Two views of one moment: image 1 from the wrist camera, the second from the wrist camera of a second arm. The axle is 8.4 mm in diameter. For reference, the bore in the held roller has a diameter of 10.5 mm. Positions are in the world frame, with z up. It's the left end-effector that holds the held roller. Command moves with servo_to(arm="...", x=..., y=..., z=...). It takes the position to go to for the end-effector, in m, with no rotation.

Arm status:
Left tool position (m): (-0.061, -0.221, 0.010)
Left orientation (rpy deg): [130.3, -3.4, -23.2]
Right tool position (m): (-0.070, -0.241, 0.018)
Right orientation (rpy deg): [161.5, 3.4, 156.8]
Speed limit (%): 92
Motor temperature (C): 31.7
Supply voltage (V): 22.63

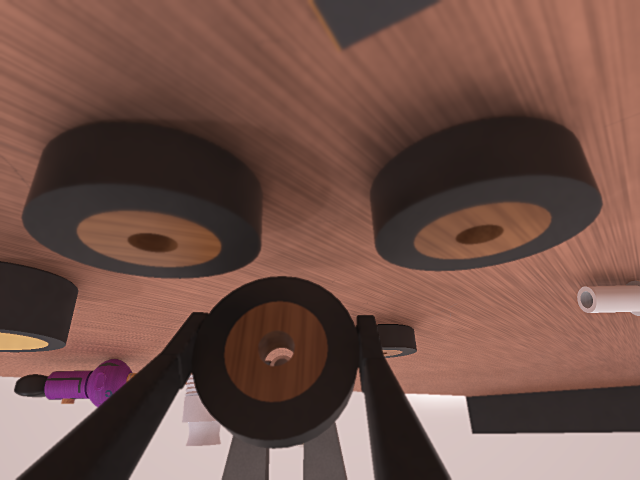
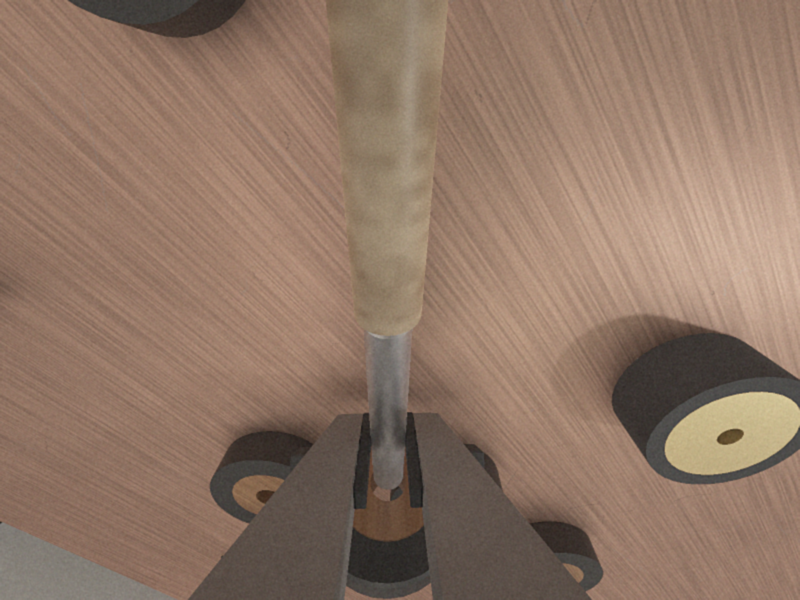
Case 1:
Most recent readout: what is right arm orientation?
[161.5, 3.4, 156.8]
